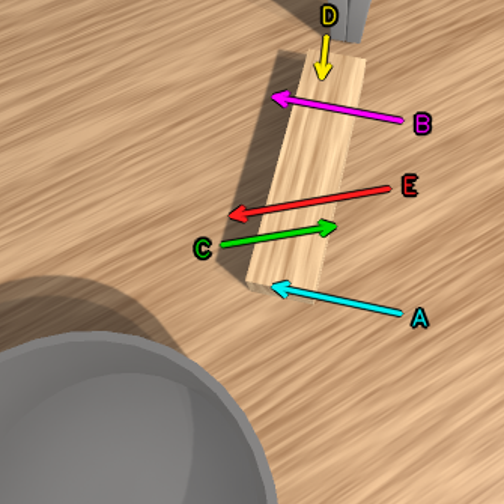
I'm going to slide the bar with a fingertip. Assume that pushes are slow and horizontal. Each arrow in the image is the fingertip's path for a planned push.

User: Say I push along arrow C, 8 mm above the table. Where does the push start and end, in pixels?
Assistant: From (222, 244) to (333, 226)

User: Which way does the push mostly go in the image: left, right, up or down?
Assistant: right

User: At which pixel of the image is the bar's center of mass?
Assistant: (311, 170)

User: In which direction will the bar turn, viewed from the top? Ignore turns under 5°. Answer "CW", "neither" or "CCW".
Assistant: CCW
